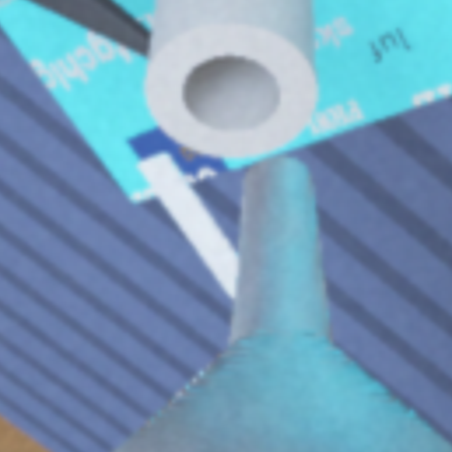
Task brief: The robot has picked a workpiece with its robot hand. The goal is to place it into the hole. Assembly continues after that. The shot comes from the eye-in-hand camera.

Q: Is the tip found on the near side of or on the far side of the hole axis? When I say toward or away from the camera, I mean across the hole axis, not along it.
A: Far side

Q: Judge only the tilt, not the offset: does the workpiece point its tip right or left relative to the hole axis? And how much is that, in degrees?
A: 0 deg

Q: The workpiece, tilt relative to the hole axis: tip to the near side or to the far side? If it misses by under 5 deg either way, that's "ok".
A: Far side

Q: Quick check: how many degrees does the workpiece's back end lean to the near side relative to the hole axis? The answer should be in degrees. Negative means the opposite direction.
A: +10
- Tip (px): [278, 184]
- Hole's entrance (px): [231, 95]
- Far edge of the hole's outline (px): [231, 132]
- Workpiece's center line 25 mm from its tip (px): [279, 282]
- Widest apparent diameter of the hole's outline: 99 px
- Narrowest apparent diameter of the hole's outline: 76 px
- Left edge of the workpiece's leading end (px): [243, 183]
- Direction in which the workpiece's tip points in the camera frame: [0.00, -0.67, 0.74]
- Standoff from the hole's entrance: 17.6 mm
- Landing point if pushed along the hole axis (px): [278, 114]
